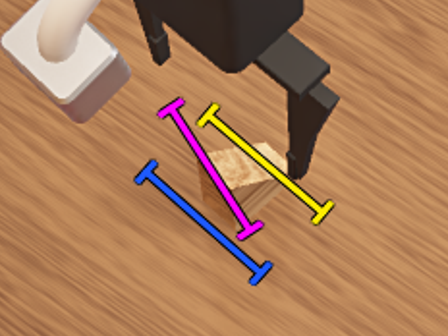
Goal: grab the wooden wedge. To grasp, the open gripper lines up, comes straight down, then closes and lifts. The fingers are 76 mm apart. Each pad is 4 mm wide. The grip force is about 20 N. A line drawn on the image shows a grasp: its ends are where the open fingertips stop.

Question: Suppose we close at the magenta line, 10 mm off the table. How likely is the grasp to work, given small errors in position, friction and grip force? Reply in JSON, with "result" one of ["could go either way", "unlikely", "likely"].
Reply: {"result": "likely"}
